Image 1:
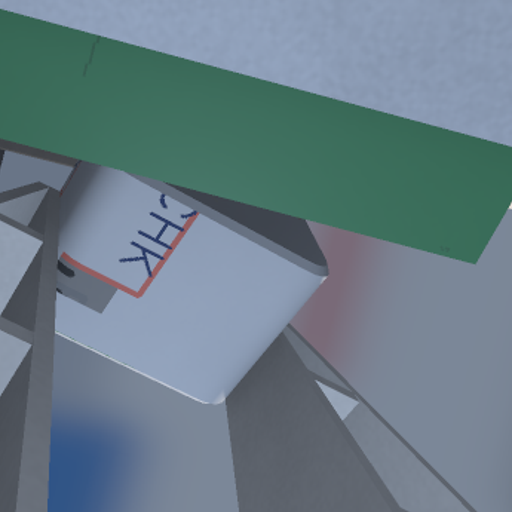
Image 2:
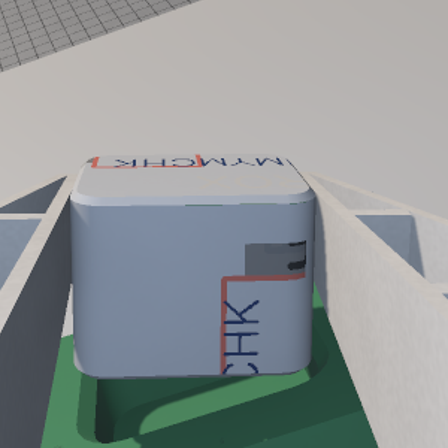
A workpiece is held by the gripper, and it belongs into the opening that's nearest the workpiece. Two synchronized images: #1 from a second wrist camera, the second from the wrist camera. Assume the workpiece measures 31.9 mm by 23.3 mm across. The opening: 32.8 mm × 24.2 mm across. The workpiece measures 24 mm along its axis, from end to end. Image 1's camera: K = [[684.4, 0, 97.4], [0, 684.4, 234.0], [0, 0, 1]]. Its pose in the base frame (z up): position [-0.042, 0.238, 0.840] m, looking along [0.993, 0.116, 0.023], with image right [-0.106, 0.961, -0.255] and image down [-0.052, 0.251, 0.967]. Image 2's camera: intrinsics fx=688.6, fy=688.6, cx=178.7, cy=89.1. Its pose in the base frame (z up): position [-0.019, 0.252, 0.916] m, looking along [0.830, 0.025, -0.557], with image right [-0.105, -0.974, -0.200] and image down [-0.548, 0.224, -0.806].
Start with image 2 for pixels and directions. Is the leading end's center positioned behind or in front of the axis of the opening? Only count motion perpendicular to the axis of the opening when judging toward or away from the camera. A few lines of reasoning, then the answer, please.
Image 2: leading end at (190, 336), opening at (197, 359)
Image 1: leading end at (216, 180), opening at (229, 131)
Let g be the gap along the axis, d the offset away from image 2's camera, and s the offset to the right in image 2
s ≈ 0.0 mm
In image 2 it looks 3.2 mm out along the axis: 0.88 g + 0.48 d = 3.2
In image 1 it looks 6.4 mm out along the axis: 0.96 g - 0.27 d + 0.04 s = 6.4
Solving: g = 5.6 mm, d = -3.7 mm
So: In front

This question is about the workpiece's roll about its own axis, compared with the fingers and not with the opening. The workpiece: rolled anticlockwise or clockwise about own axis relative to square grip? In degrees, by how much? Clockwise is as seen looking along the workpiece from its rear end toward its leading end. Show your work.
Across its leading end, its midline runs from (85, 338) to (293, 333)
Square in the fingers, that would run from (85, 338) to (293, 333)
So it's rolled about 0°
So: 0 degrees

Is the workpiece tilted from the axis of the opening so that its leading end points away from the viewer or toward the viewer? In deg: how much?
2 degrees away

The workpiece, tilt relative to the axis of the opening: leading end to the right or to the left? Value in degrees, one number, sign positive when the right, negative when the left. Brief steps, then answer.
Leading end at (190, 336)
20 mm back along its center line: (190, 202)
If it were straight, that would be at (152, 207)
The difference has a component of 37.3 px to the right
At about 7.11 px/mm, that's 37.3 / 7.11 = 5.2 mm
Its rear end leans asin(5.2 / 20) = 15° that way, so its leading end points to the left
So: -15
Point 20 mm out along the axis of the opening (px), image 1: (183, 261)
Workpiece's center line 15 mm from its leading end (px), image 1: (155, 268)
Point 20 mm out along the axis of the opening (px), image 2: (161, 236)
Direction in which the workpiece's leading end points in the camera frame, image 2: [0.00, 0.99, 0.15]
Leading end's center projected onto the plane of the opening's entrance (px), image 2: (200, 371)
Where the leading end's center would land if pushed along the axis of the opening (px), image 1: (230, 140)

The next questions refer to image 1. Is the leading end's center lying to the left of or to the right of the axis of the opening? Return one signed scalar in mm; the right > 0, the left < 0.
0.5

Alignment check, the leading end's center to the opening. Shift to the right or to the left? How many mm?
0.5 mm left
